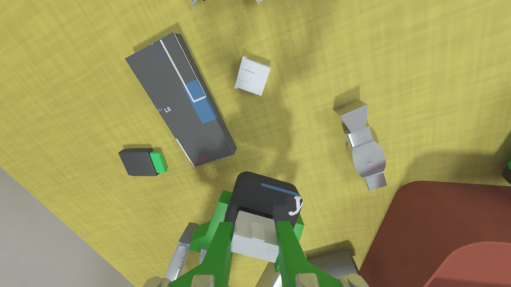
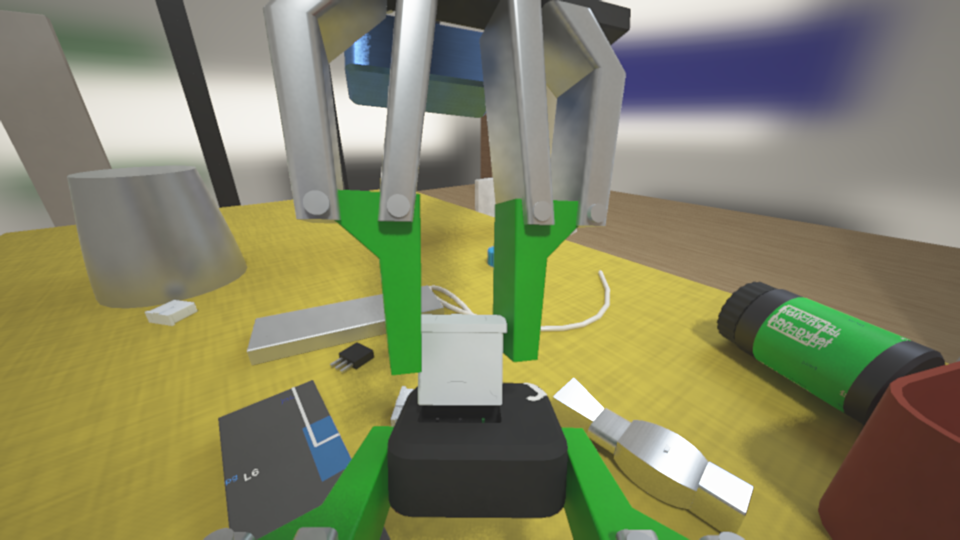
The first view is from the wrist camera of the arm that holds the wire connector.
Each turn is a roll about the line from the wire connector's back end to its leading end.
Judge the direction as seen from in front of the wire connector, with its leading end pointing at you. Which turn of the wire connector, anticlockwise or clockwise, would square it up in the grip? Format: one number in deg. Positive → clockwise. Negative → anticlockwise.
+17
